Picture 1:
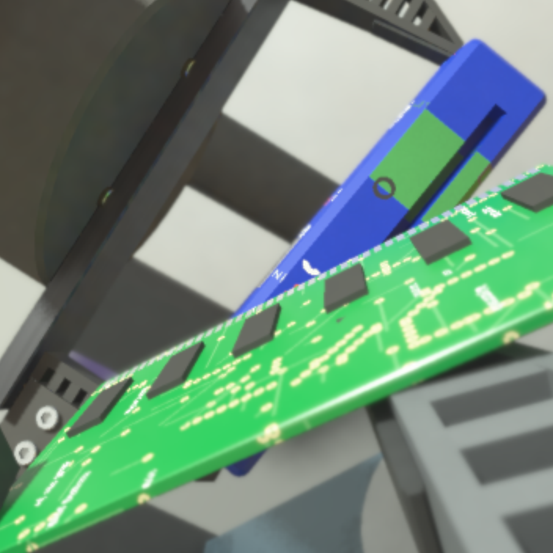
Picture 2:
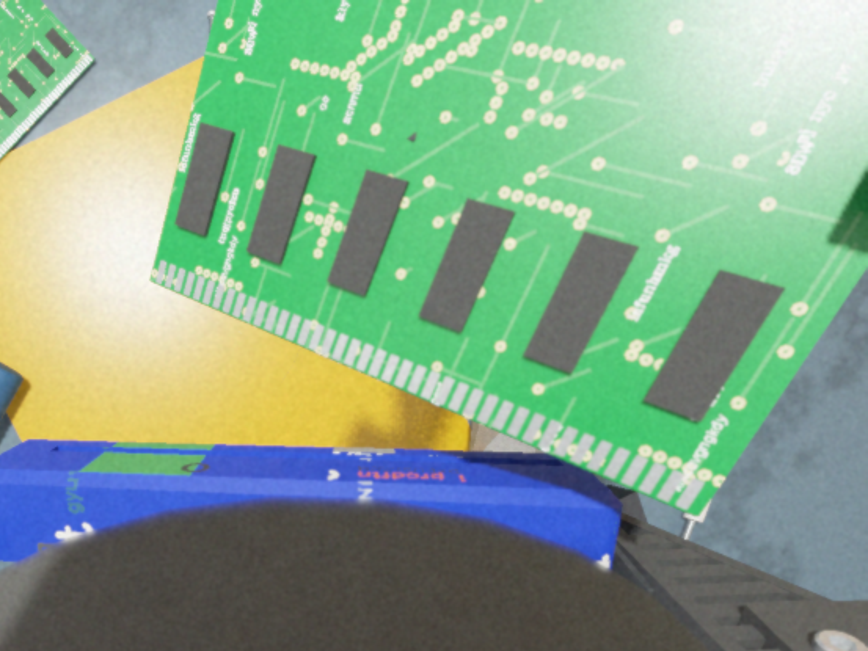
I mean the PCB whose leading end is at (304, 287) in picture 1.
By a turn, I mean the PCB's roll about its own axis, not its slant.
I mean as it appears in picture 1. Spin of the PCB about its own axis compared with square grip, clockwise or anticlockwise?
Anticlockwise
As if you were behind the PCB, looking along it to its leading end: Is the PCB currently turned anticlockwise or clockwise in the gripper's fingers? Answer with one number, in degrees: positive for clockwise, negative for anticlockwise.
-12
